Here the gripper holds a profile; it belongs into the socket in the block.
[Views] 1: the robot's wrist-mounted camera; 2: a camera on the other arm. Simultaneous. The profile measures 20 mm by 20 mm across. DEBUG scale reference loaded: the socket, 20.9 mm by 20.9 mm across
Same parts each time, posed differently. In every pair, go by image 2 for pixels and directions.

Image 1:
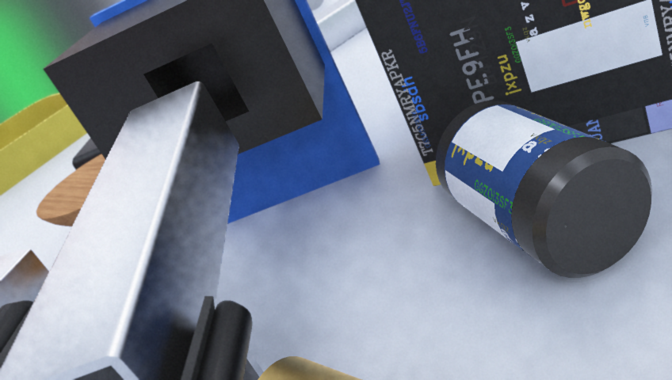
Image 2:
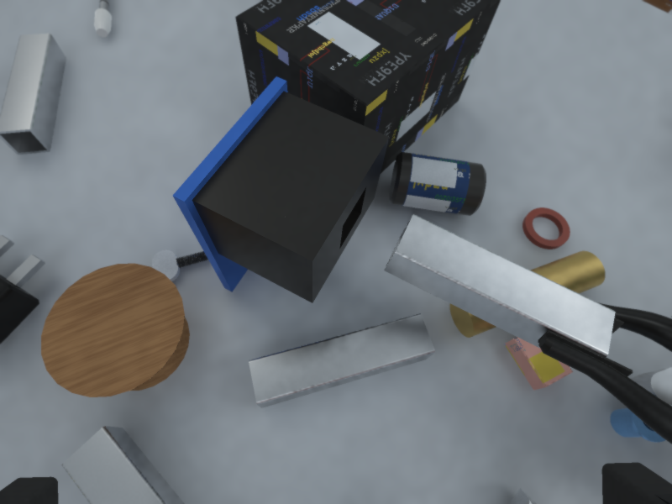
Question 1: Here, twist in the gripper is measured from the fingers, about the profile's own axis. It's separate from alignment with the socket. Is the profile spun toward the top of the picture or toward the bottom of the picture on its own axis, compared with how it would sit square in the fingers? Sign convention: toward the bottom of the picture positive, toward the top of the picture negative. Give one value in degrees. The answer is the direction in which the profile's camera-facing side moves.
+23
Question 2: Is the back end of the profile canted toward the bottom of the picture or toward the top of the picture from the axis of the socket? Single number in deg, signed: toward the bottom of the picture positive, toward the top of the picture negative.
0
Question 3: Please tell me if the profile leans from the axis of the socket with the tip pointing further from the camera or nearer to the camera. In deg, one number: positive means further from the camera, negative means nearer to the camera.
-5
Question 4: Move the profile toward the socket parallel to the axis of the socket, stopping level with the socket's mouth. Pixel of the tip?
[352, 220]
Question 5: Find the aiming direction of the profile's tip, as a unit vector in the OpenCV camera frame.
[-0.89, -0.45, 0.08]

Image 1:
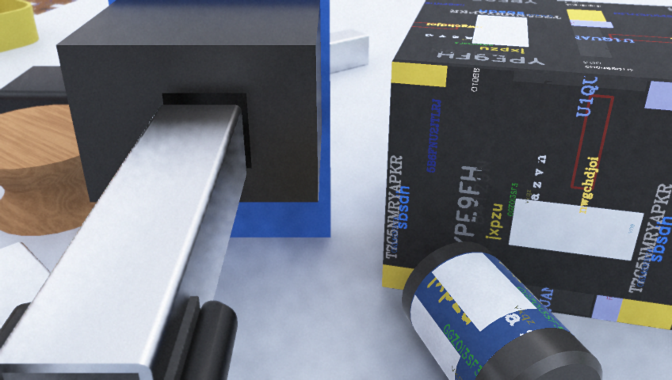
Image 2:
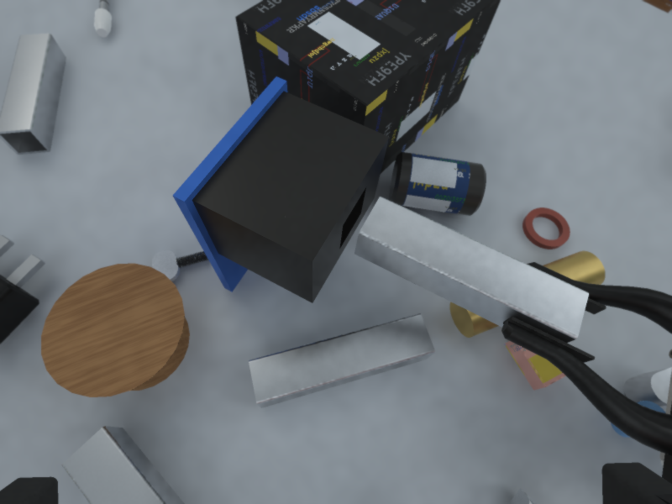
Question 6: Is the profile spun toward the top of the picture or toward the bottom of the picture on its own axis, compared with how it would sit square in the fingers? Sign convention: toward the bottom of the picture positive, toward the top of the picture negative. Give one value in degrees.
0
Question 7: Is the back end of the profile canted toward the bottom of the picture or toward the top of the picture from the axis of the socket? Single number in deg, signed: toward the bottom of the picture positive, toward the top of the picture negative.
0
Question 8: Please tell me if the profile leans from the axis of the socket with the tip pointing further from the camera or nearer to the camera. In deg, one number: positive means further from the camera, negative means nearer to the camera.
0
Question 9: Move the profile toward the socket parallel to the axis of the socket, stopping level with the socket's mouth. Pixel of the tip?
[352, 218]
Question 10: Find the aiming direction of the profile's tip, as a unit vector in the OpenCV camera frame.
[-0.88, -0.44, 0.16]
